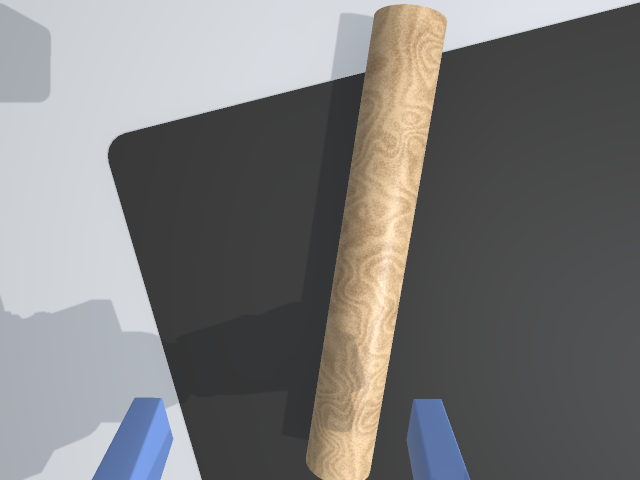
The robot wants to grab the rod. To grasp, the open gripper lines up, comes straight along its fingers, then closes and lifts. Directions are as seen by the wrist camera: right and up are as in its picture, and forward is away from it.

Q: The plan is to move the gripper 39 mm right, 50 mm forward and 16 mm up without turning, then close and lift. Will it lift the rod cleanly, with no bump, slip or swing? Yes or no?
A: Yes

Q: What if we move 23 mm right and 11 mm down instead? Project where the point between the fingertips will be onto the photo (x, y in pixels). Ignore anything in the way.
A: [363, 456]

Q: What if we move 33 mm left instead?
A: [181, 420]

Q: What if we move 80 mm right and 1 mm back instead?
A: [549, 421]

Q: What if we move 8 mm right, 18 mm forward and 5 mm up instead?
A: [314, 386]

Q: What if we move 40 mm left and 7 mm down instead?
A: [160, 443]

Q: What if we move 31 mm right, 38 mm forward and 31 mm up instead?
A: [372, 302]

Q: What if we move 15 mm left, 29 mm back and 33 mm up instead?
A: [220, 334]
